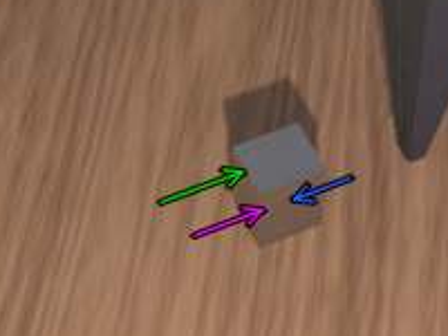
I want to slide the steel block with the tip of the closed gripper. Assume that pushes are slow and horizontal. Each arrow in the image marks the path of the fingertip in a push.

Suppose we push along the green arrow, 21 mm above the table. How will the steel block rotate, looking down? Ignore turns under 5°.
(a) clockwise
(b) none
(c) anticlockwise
a
